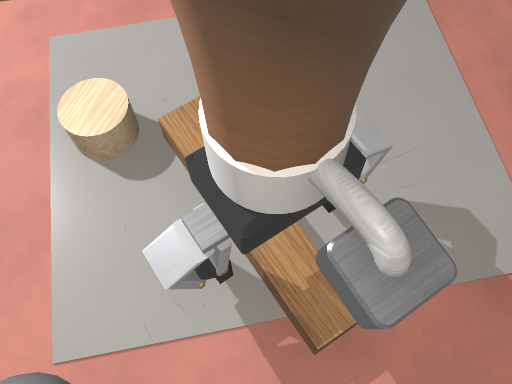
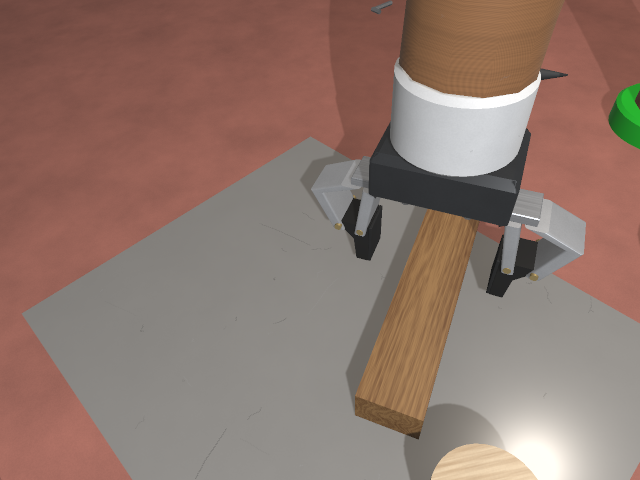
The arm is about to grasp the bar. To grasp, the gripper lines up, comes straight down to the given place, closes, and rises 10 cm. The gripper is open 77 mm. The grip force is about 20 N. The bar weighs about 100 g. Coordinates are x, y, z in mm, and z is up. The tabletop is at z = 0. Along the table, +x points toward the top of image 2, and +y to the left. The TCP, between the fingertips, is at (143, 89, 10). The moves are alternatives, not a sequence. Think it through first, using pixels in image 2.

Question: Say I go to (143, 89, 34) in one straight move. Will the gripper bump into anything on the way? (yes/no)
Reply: Path of the gripper's tip: (430, 264) to (434, 240)
Height above the table: 10 mm to 34 mm
Nothing is in the way.
Answer: no

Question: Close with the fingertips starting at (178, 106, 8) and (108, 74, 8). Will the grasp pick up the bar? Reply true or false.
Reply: Open fingertips: (398, 230) and (463, 308)
Their height above the table: 8 mm
Way in: a finger hits the bar at (453, 302).
Answer: false

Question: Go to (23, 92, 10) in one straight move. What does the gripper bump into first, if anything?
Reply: Path of the gripper's tip: (430, 264) to (461, 447)
Height above the table: 10 mm to 10 mm
After 70 mm, a finger hits the bar at (376, 339).
Answer: The bar
